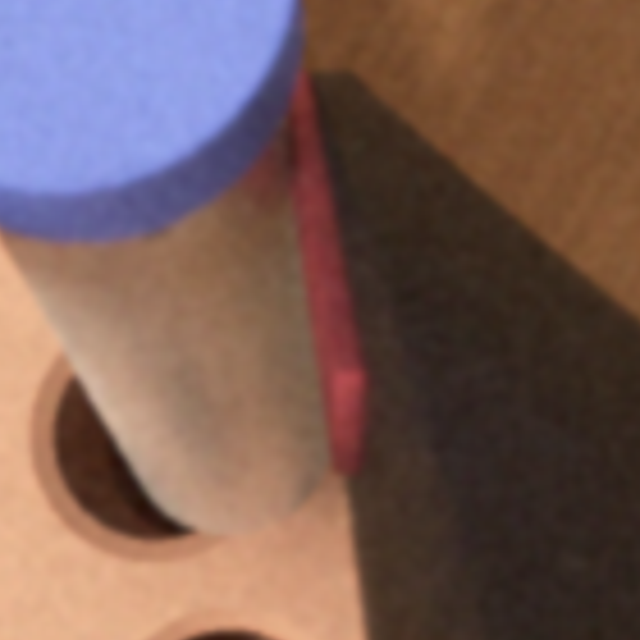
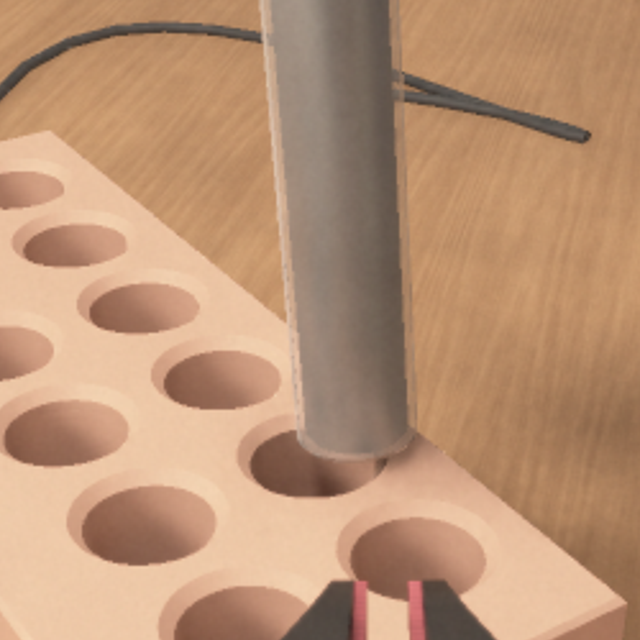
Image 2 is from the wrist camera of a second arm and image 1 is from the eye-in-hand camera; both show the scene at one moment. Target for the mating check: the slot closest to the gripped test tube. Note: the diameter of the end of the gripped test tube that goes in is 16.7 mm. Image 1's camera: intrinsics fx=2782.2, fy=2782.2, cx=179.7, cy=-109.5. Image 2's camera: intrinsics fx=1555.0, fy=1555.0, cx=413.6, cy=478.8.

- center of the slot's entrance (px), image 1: (153, 434)
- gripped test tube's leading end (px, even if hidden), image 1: (231, 434)
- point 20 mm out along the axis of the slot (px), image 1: (134, 426)
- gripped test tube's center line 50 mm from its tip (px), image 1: (185, 305)
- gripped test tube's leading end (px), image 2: (357, 437)
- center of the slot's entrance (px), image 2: (312, 452)
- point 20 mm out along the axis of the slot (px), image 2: (310, 326)
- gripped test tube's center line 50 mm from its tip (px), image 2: (334, 75)
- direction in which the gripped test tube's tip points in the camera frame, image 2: [0.04, 0.87, 0.48]
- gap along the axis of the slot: 1 mm
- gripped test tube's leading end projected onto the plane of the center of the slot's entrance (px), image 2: (357, 444)
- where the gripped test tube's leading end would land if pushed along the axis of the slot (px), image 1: (232, 434)

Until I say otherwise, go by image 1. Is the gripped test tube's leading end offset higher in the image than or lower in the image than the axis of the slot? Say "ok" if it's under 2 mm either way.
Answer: ok

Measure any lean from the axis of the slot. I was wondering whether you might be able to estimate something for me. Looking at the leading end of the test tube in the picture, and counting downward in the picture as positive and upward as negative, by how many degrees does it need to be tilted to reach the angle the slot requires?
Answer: -8°

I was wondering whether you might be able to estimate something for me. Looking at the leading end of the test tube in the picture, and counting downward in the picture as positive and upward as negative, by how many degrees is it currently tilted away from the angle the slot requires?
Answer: +8°

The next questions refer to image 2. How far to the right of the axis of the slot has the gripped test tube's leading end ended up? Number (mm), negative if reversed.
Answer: 6

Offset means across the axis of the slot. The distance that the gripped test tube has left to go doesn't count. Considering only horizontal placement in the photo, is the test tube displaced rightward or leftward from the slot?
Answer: It's displaced rightward.
